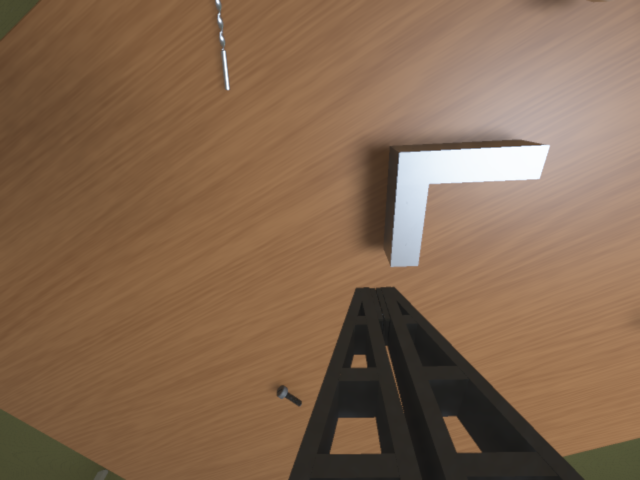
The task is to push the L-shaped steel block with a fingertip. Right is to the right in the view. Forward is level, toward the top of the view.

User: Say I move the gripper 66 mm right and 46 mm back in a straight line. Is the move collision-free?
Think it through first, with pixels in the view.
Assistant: Path of the gripper's tip: (374, 299) to (522, 387)
Height above the table: 166 mm to 166 mm
Nothing is in the way.
Answer: Yes.
